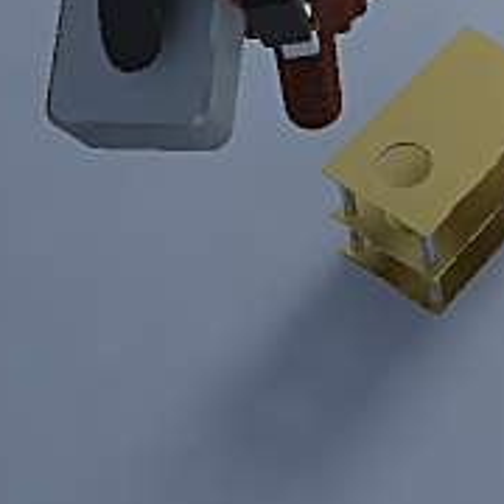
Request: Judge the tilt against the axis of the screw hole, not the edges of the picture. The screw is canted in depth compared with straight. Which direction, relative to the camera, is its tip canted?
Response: Away from the camera
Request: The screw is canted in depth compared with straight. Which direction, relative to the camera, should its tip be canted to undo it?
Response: Toward the camera
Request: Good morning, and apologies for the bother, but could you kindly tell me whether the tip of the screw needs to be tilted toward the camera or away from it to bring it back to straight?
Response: Toward
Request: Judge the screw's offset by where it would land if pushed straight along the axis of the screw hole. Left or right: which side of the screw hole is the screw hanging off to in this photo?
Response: left
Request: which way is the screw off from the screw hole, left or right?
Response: left
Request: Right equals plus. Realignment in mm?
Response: 27.3 mm
